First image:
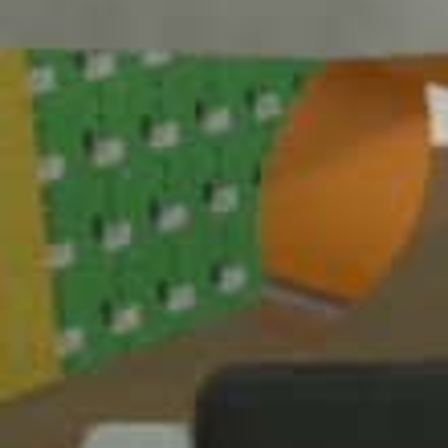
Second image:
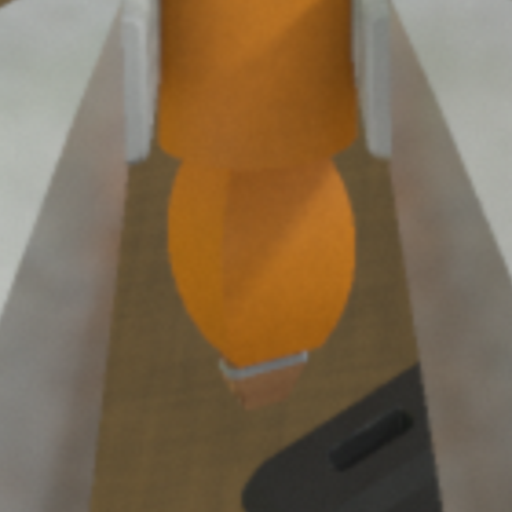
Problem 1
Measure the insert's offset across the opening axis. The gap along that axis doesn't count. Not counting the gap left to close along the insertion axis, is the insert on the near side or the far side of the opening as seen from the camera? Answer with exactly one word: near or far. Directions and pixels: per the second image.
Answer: far

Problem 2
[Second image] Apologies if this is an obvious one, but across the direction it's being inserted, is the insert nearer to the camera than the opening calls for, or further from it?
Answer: further

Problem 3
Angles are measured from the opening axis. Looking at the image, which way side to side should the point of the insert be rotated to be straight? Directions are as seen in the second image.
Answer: Right

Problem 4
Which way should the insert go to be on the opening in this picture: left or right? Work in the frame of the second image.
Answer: right

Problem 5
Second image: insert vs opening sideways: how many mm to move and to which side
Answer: 7.5 mm, right

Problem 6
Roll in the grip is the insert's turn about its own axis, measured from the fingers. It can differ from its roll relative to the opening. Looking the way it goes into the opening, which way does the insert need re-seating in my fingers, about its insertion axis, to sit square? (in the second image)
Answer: Clockwise

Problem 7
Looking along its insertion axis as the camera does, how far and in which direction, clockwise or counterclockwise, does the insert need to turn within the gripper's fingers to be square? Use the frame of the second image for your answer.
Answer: It needs to turn 27° clockwise in the fingers.

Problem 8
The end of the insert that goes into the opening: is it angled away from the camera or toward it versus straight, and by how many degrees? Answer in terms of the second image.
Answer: Toward the camera, 6°

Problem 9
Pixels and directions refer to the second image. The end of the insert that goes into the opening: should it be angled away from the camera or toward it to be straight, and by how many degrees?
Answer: Away from the camera, 6°

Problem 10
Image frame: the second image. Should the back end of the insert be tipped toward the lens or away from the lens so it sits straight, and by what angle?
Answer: Toward the lens, 6°
